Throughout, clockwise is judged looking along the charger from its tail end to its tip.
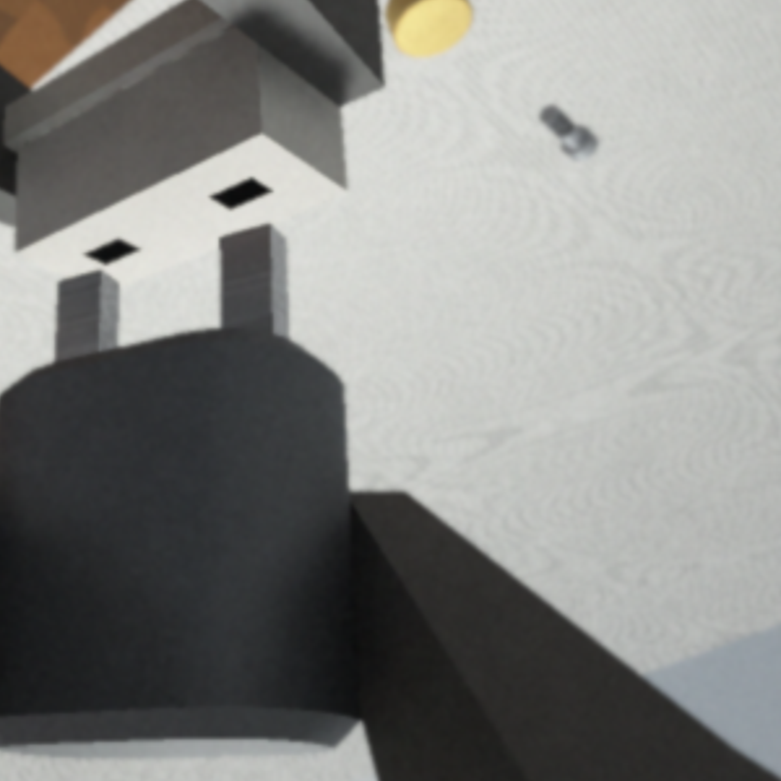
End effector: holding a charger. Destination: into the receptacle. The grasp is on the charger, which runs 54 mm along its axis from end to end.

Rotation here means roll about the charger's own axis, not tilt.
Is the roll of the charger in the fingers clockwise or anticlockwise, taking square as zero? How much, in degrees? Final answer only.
anticlockwise, 31°
